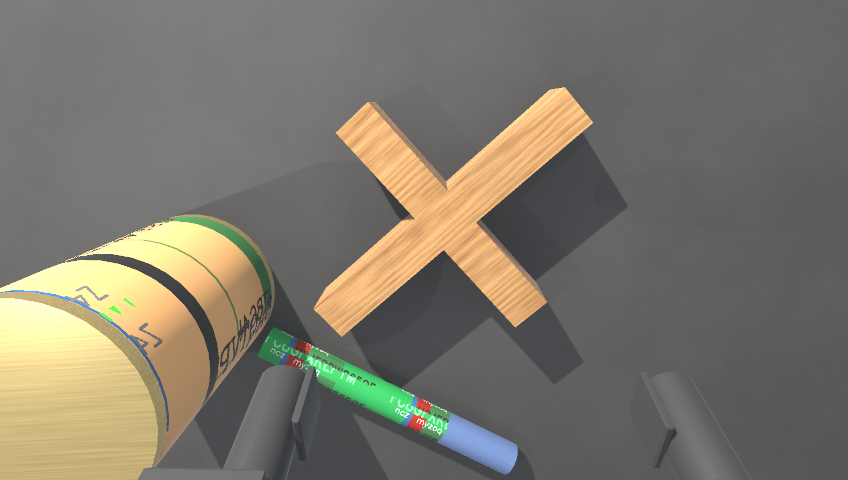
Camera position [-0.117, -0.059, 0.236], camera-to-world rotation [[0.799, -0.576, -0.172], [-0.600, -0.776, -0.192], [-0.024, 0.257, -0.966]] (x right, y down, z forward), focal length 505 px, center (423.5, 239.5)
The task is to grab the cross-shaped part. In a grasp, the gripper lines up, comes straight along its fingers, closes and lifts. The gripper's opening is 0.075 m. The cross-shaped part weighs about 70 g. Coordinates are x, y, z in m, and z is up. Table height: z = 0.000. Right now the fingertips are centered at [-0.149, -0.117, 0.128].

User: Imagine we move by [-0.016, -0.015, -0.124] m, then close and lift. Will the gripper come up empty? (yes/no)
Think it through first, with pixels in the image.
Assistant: Open fingertips: [370, 288] and [524, 290]
Their height above the table: 0.004 m
Way in: a finger hits the cross-shaped part at [348, 330].
Answer: yes
